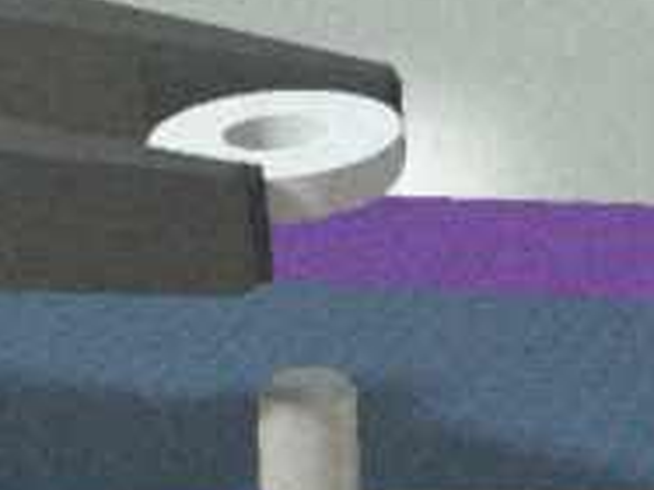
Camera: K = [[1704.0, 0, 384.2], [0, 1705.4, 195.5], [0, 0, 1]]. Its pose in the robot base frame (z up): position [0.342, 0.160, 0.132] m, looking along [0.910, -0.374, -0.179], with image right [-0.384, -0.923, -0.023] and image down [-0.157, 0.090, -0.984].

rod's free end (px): (306, 377)
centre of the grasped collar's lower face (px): (278, 175)
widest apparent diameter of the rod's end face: 70 px
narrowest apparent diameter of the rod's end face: 20 px
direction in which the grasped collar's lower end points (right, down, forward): [0.06, 0.92, 0.38]
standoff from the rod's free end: 29.3 mm
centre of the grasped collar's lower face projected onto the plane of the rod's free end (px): (286, 379)
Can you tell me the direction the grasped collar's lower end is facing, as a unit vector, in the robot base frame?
[0.17, -0.11, -0.98]
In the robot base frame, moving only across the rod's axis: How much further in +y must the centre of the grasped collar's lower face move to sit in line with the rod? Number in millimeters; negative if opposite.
-2.9
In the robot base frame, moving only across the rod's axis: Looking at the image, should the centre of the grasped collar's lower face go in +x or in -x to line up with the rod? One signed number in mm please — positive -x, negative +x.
+0.4
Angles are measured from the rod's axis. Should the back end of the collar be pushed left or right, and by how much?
Right, 3°
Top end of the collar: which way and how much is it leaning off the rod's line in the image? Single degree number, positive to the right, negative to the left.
-3°
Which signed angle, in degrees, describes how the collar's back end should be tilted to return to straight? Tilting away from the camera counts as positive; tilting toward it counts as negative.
+12°
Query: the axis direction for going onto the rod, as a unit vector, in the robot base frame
[0.00, 0.00, -1.00]
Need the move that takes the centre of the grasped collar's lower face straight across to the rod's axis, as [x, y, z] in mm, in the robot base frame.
[-0.4, -2.9, 0.0]
